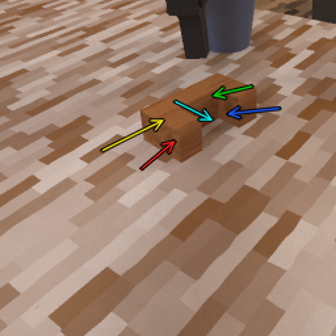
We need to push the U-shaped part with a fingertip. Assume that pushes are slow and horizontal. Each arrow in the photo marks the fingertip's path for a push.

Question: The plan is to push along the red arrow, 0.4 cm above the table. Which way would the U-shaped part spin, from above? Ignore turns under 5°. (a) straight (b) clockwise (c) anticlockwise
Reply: a
